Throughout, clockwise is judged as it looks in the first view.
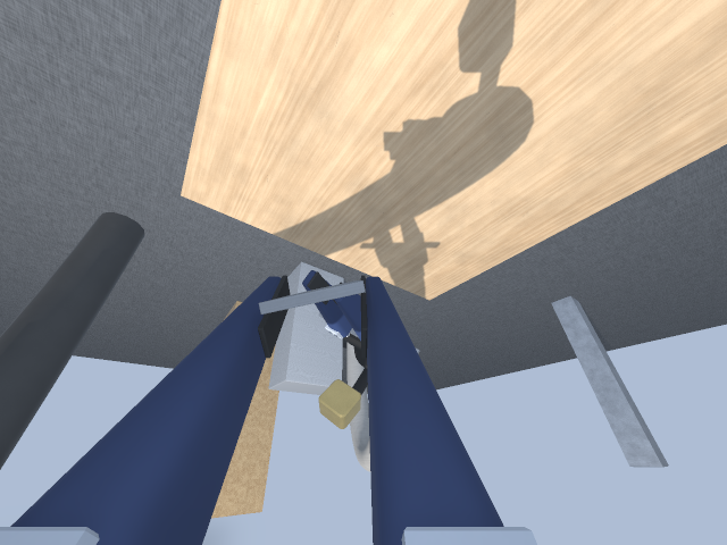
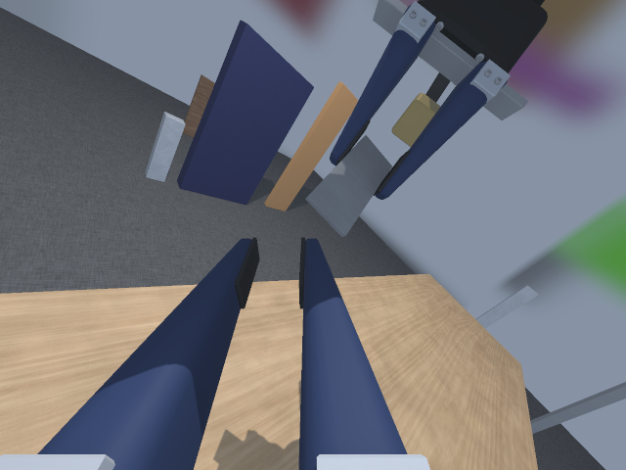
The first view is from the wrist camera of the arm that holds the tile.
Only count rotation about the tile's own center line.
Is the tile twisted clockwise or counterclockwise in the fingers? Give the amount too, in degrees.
counterclockwise, 12°
